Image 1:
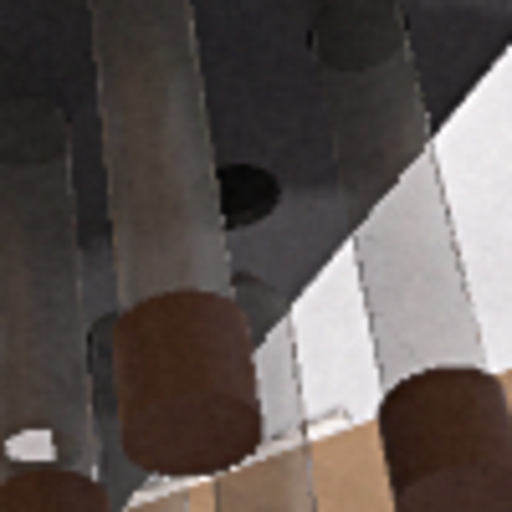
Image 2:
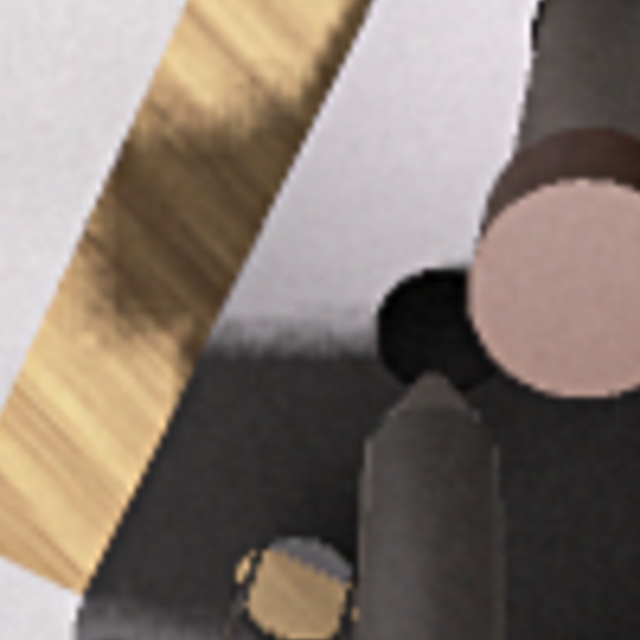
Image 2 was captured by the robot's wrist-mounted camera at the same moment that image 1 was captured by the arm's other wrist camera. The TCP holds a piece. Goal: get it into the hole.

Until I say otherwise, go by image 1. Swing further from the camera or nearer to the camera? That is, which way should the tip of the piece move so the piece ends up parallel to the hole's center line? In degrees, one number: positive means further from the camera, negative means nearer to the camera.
-16
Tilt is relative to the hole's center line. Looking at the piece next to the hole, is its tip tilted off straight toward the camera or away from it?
Its tip is tilted off away from the camera.
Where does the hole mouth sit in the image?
x=234, y=197
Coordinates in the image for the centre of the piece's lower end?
x=242, y=277
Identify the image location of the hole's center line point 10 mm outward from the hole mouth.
x=244, y=266
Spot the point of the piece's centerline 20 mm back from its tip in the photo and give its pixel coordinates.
x=254, y=390
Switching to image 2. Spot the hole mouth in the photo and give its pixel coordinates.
x=441, y=332
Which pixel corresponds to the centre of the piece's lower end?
x=433, y=386
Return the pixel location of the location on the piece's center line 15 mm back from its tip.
x=430, y=524
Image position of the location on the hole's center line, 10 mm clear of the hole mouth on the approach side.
x=429, y=380
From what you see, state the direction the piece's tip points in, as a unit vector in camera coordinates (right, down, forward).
[0.09, -0.64, 0.77]
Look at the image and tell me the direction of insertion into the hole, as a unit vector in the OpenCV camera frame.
[0.17, -0.40, 0.90]
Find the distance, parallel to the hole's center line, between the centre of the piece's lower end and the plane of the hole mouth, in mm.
11.5 mm
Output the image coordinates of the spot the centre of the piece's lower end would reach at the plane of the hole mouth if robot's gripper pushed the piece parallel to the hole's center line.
x=446, y=331
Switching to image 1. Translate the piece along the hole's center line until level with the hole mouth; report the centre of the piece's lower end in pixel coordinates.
x=230, y=198
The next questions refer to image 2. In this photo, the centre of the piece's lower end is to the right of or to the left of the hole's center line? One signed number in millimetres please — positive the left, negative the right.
-0.3
